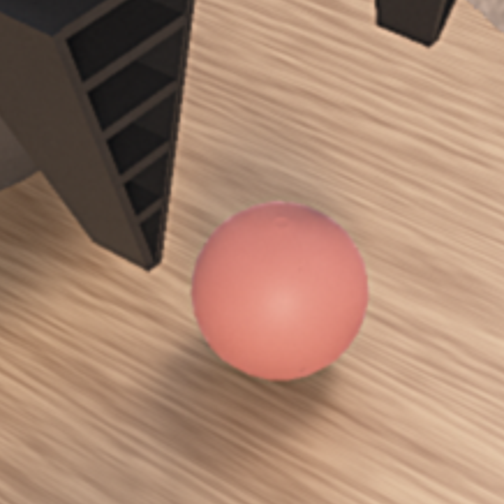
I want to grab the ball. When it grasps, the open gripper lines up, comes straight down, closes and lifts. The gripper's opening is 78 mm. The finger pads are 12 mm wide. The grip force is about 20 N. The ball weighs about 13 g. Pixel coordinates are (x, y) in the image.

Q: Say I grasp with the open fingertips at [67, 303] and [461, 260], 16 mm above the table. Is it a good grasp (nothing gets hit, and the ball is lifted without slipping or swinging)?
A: Yes.
